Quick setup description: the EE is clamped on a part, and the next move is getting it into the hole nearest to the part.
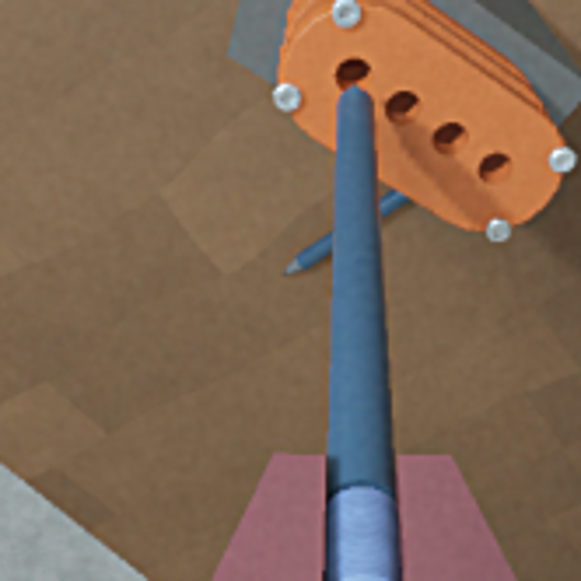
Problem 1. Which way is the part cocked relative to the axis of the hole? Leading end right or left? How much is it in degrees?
2 deg right

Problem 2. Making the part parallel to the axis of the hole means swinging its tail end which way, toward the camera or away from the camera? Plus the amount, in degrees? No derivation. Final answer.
2 deg toward
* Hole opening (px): [353, 75]
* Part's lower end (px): [355, 85]
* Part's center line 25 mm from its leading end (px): [356, 139]
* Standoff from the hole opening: 7.2 mm
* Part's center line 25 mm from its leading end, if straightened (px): [361, 135]
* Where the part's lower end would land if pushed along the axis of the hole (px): [353, 72]
